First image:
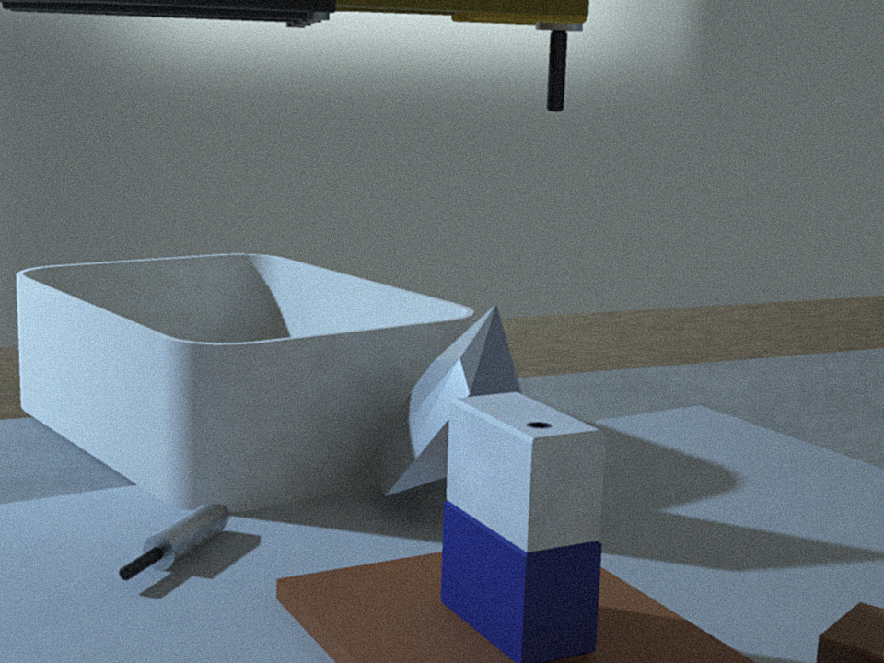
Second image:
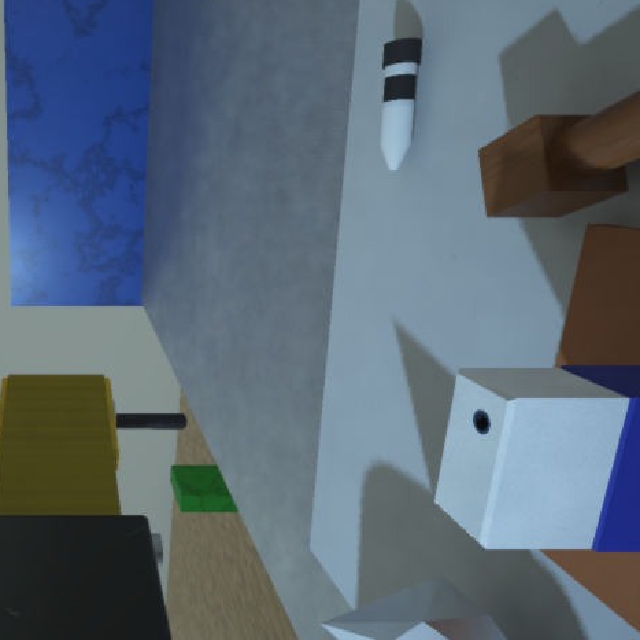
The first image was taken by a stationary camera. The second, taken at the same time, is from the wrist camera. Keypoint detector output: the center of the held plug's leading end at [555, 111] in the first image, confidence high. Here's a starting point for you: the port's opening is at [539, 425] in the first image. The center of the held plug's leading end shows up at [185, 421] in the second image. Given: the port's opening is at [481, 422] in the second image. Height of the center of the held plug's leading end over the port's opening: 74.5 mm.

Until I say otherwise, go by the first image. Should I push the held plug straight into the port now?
Yes. It's lined up and straight, so guide it straight in.
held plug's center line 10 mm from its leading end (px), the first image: [557, 66]
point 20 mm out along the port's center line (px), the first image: [543, 344]
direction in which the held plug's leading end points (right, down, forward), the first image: [-0.03, 0.98, 0.21]
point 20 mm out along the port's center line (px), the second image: [402, 422]
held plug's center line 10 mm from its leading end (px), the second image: [146, 421]
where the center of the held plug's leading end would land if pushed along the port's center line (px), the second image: [481, 421]
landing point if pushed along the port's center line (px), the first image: [539, 425]
